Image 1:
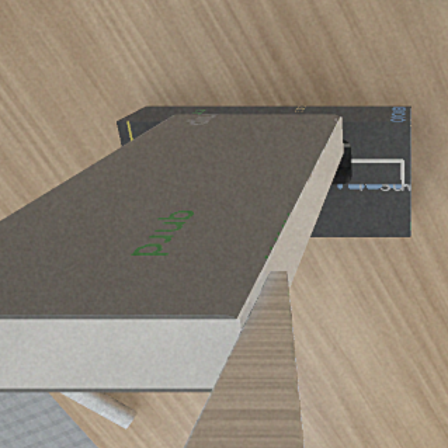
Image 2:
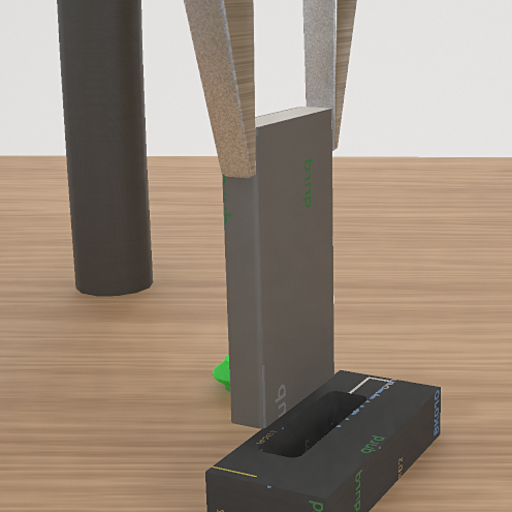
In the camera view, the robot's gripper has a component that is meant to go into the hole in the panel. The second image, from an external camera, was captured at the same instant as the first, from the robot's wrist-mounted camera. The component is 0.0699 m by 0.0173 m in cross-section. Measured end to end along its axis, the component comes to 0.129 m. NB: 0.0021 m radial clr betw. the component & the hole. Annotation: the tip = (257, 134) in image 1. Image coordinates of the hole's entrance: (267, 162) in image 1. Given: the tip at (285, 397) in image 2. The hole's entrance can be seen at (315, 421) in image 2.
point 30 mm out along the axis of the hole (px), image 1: (246, 189)
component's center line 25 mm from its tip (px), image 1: (238, 155)
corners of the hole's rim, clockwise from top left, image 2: (253, 450), (331, 389), (370, 396), (297, 459)
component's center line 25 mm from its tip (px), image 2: (284, 346)
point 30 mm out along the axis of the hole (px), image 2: (314, 360)
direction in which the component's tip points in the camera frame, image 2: [0.00, 0.96, 0.27]
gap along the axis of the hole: 9.4 mm
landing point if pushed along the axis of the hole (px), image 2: (286, 416)
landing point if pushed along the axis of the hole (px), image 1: (264, 128)

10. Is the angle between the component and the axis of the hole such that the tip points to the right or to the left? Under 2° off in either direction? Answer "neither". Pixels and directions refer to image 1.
neither

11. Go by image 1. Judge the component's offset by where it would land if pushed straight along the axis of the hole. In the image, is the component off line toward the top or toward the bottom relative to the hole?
Toward the top

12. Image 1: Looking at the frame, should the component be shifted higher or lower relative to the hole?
Lower

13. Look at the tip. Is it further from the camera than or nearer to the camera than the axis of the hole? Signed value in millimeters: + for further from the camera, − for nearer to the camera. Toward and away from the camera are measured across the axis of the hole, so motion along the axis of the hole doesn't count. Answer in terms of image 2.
7.5
